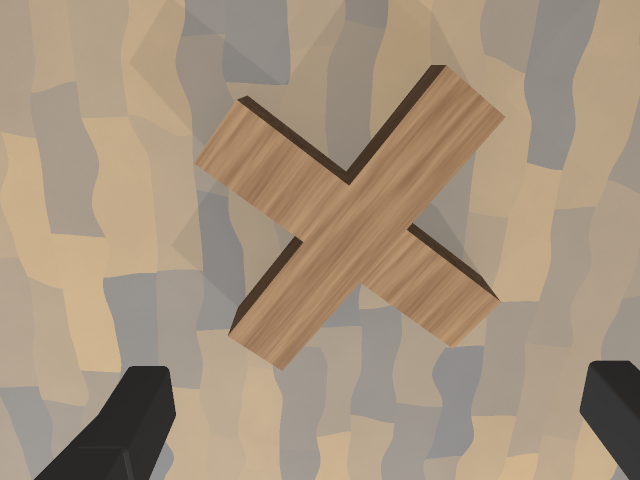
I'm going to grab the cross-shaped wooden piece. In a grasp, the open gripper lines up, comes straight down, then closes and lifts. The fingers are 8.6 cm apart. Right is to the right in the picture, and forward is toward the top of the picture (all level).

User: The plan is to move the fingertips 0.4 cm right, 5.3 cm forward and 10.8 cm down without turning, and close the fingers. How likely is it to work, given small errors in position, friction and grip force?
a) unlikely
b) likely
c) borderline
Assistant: a

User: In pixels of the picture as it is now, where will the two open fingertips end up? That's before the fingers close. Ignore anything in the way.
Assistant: (252, 98) and (476, 94)
